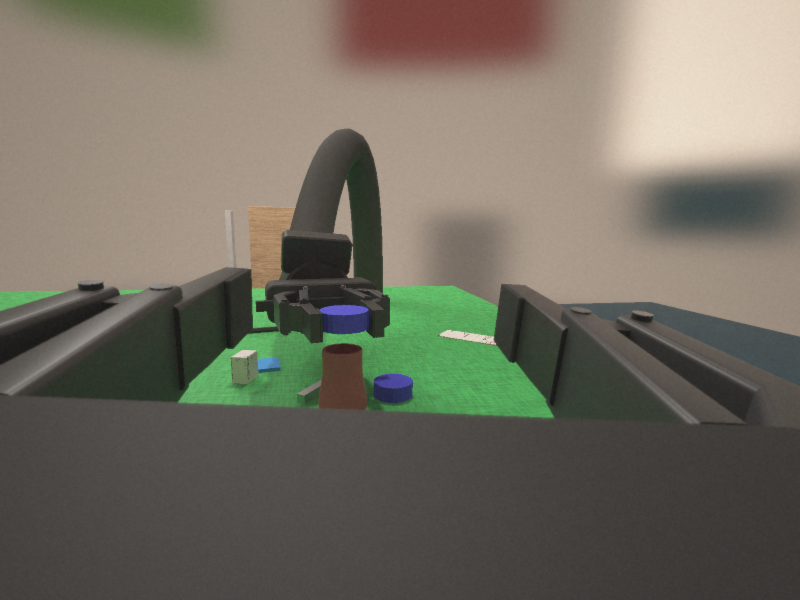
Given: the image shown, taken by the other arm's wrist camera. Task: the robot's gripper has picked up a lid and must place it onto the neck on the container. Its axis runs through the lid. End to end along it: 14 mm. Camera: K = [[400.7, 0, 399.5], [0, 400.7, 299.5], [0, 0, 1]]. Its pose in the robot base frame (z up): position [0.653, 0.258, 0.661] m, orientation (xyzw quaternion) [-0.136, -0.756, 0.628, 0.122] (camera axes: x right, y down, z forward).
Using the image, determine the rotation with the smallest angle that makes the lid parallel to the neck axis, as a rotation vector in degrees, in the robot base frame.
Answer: [0, 0, 0]
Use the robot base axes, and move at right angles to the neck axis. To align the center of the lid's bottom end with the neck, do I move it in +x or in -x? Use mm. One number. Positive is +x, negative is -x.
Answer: 2.1
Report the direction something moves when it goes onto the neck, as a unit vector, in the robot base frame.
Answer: [0.00, 0.00, -1.00]
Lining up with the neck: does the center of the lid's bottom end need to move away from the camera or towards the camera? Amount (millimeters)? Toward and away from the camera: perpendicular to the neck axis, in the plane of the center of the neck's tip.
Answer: Hard to tell from this view: somewhere between 5.0 mm towards and 6.0 mm away. I'd look again from closer, or from another side.
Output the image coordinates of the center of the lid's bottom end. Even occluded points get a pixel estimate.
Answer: (344, 328)
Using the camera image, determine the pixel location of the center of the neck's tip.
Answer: (342, 348)
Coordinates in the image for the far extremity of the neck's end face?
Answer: (342, 343)
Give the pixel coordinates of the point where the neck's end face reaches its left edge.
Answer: (322, 349)
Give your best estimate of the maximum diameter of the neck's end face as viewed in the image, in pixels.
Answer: 39
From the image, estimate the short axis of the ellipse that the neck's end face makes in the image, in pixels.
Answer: 11
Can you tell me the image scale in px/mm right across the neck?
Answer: 1.4
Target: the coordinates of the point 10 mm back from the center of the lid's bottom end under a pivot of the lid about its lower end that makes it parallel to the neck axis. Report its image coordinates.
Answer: (344, 314)
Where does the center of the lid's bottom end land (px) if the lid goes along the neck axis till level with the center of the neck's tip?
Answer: (344, 347)
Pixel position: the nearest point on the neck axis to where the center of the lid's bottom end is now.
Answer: (342, 329)
